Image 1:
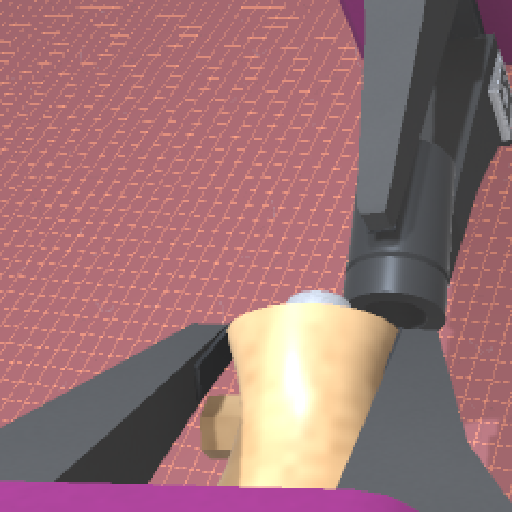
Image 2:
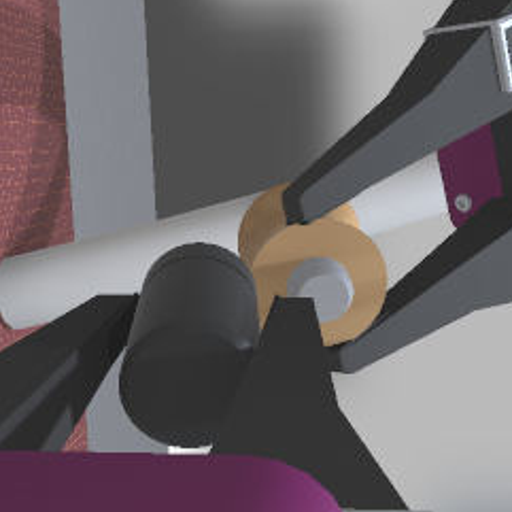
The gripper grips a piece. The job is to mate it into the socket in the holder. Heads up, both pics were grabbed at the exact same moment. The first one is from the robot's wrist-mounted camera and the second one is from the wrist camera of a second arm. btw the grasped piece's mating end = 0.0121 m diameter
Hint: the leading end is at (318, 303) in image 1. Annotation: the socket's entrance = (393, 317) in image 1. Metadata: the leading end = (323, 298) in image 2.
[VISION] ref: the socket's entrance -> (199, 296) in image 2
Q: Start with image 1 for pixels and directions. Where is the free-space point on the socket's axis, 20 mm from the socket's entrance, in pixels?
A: (384, 419)
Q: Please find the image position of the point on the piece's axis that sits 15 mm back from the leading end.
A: (312, 392)
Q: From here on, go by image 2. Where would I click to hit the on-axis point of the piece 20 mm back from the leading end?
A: (308, 261)
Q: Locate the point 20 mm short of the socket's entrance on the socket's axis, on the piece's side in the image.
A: (203, 259)
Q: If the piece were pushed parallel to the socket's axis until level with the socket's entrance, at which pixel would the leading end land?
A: (328, 315)
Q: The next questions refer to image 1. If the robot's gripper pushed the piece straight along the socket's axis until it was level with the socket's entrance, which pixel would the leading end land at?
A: (325, 259)
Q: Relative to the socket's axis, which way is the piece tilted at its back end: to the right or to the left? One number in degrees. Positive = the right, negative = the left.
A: 3
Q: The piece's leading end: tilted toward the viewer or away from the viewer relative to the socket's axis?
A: toward
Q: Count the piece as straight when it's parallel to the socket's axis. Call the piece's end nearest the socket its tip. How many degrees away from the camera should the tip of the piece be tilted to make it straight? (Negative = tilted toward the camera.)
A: 2°
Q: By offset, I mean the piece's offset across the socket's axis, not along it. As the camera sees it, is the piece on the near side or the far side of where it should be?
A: the near side
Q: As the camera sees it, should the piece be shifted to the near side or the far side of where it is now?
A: the far side
